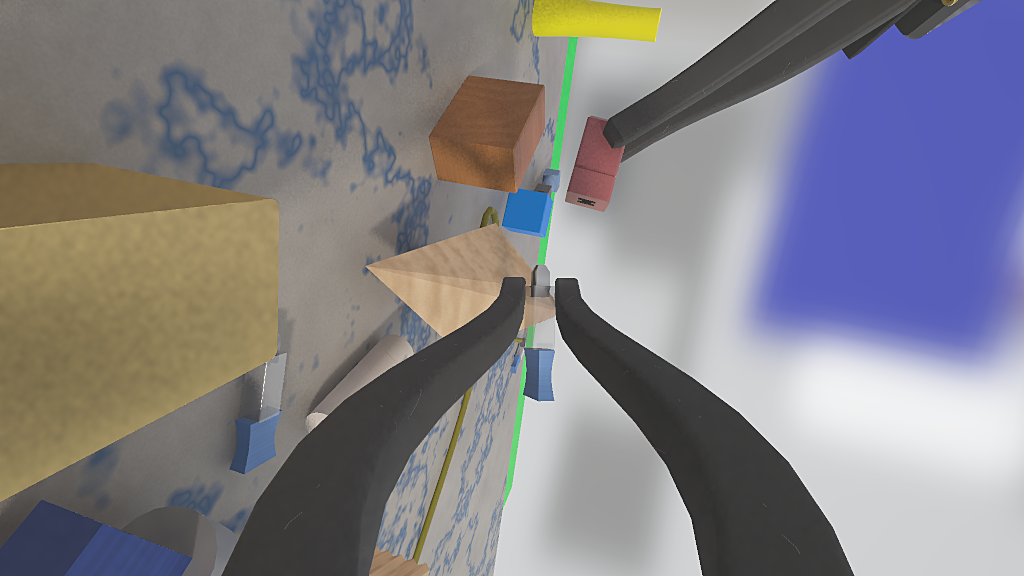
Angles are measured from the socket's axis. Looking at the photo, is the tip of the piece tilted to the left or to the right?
To the left.
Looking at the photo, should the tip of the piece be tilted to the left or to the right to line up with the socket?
To the right.
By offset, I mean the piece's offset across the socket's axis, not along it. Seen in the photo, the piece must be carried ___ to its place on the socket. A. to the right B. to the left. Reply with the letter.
A
